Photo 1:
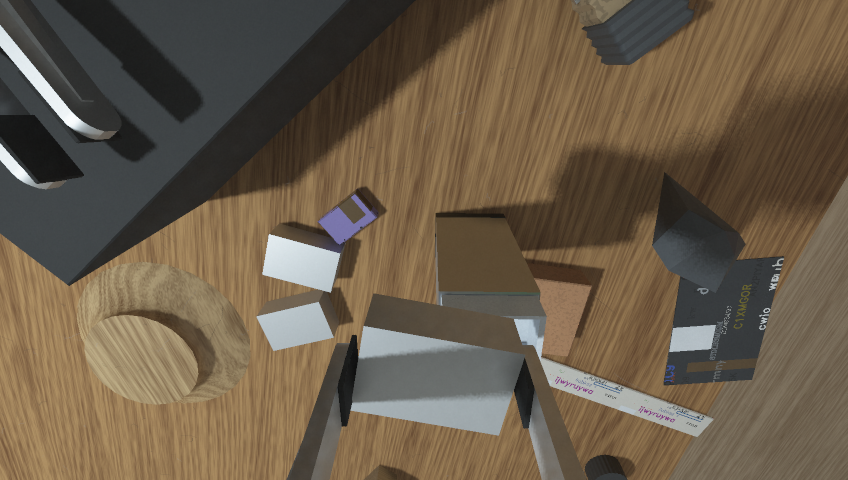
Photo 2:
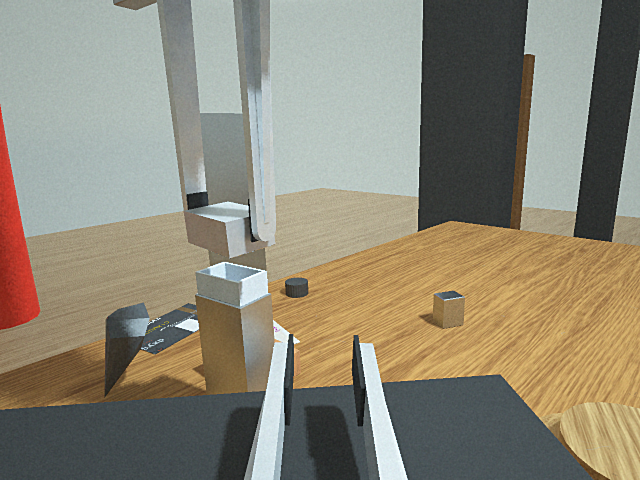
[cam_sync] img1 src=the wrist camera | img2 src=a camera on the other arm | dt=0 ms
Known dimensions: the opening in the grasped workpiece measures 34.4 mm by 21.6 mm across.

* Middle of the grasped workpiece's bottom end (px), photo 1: (434, 344)
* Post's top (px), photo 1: (492, 342)
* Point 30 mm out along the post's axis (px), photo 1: (507, 412)
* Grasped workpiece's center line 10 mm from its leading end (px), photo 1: (434, 367)
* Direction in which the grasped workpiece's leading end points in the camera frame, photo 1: [0.03, -0.35, 0.94]
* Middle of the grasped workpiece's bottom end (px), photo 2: (230, 243)
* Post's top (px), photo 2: (230, 271)
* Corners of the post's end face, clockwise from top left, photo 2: (195, 271), (224, 261), (266, 271), (238, 282)
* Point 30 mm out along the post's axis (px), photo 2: (225, 216)
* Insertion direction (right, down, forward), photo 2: [0.04, 0.97, 0.25]
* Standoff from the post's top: 22 mm
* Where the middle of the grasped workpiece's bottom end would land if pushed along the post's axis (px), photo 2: (234, 287)
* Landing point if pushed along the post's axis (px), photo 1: (434, 301)

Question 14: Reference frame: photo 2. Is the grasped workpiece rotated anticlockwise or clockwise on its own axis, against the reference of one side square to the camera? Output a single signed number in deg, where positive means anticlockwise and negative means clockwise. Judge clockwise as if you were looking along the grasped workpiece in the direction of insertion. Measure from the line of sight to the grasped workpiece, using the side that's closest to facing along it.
+30

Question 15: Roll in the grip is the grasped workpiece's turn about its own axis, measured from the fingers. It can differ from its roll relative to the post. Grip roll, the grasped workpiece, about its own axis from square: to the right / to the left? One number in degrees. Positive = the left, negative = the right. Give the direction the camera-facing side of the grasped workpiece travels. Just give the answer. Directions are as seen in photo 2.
+10

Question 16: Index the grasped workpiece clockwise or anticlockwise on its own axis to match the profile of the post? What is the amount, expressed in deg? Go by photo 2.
Anticlockwise, 10°

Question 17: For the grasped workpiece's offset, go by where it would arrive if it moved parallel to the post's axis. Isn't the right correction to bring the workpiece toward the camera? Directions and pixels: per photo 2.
No

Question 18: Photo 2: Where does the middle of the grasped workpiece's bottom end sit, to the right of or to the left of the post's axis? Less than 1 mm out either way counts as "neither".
Right

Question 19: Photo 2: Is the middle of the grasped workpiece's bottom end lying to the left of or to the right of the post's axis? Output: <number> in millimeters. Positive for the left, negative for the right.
-1

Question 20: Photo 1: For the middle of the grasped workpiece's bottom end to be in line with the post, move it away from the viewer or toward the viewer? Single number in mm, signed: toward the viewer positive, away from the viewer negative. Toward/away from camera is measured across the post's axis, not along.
-18
